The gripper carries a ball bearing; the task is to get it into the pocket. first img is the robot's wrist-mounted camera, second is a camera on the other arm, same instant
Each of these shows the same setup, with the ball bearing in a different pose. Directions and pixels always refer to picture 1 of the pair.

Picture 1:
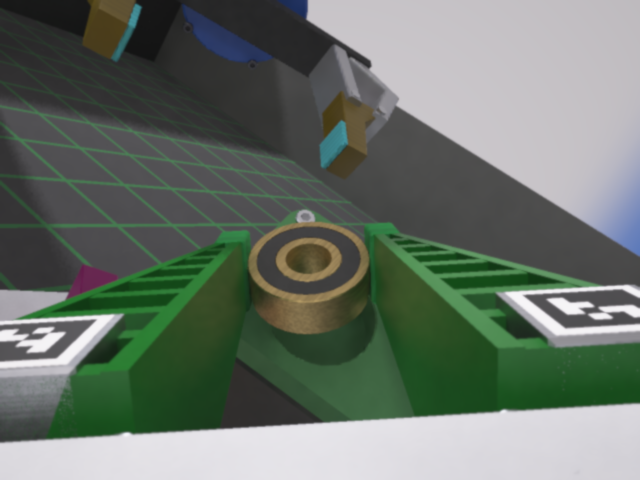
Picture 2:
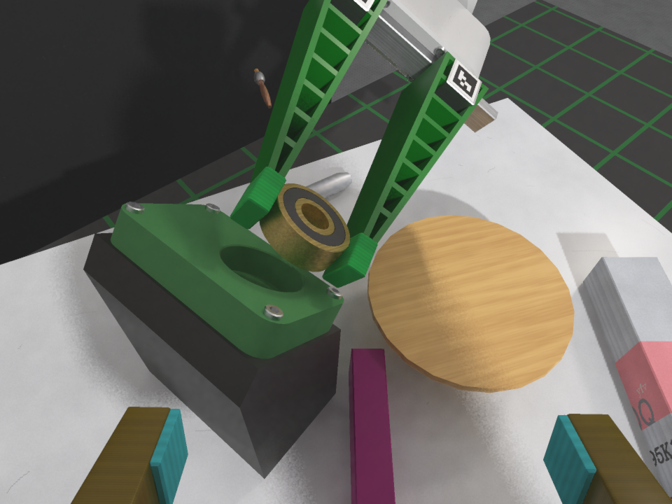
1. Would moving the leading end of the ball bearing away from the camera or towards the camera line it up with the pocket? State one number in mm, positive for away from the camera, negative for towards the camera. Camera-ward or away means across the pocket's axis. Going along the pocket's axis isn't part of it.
+3.7
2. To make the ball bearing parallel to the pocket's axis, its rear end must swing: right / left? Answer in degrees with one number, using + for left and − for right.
-18
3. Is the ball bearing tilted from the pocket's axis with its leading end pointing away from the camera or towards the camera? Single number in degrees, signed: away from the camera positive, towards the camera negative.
-12
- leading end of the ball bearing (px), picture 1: (310, 289)
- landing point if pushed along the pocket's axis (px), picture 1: (300, 315)

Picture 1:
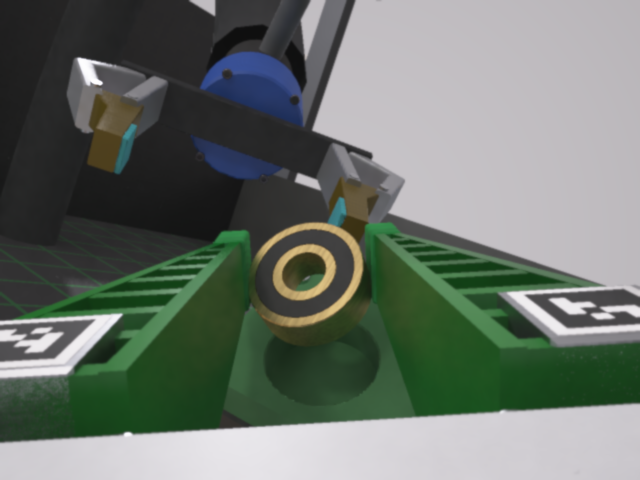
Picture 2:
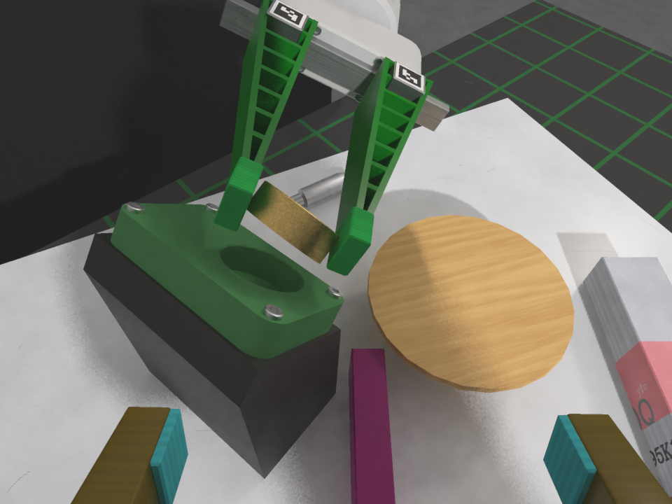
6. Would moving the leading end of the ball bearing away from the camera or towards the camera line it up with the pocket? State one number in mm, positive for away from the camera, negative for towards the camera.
-8.7
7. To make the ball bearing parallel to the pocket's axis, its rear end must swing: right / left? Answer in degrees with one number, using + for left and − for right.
-14
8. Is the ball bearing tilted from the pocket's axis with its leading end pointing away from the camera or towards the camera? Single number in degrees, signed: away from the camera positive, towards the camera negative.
+14
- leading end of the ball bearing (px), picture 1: (315, 293)
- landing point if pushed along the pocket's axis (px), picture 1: (317, 334)

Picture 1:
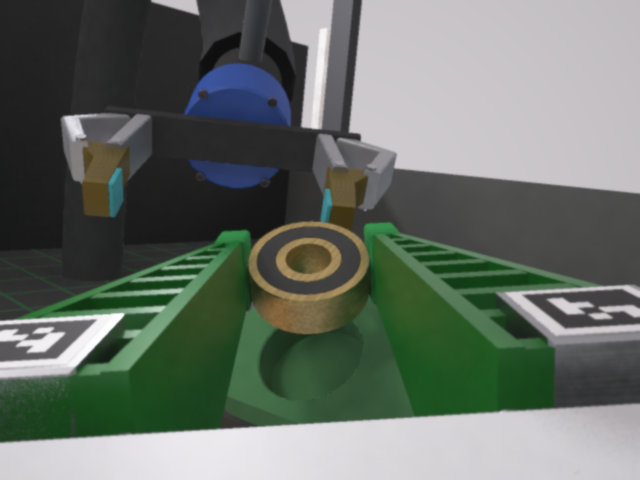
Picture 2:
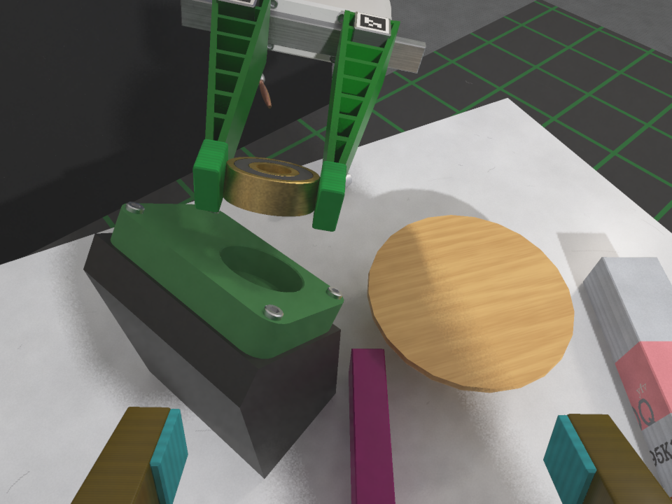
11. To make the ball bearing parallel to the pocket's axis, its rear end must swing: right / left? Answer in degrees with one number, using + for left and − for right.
+14
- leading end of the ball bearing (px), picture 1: (310, 289)
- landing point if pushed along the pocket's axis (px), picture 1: (333, 343)

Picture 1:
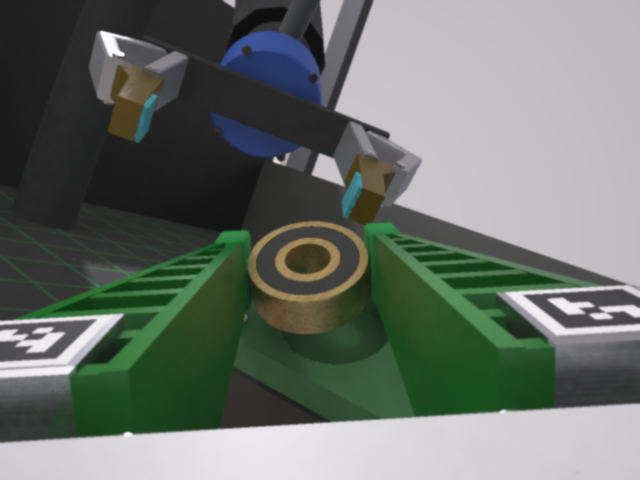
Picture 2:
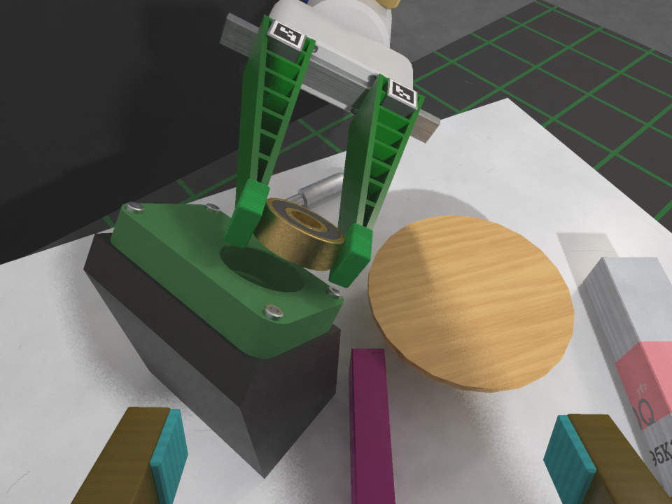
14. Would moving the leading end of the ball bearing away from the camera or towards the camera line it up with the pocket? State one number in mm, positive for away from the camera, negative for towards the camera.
+0.1
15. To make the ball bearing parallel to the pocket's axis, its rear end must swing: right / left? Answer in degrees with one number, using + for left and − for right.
-3
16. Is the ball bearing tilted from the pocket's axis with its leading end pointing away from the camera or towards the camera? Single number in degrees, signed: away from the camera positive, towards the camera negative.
0
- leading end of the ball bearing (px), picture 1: (311, 289)
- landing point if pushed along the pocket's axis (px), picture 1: (312, 319)

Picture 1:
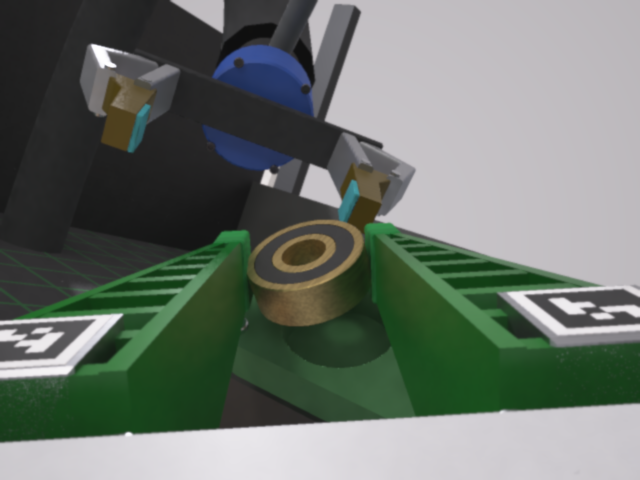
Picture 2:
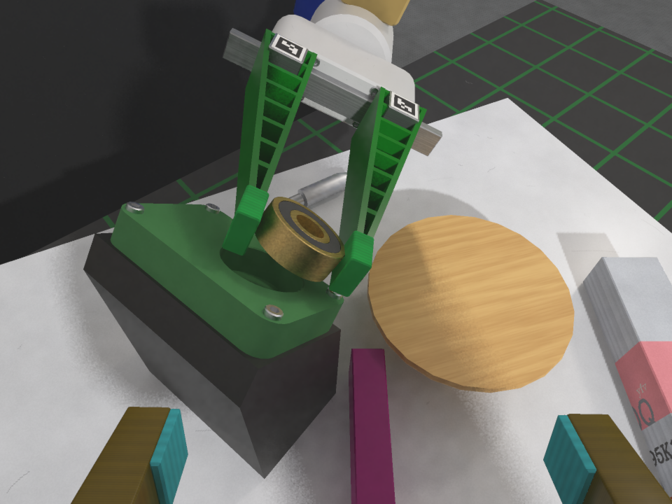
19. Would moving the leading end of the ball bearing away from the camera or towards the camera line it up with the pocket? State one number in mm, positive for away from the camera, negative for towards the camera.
-2.5
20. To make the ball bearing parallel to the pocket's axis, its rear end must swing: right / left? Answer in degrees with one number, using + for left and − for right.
-12
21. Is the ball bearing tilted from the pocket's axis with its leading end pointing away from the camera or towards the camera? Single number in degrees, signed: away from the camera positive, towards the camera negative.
-5
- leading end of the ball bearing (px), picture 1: (314, 286)
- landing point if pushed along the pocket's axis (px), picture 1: (316, 316)
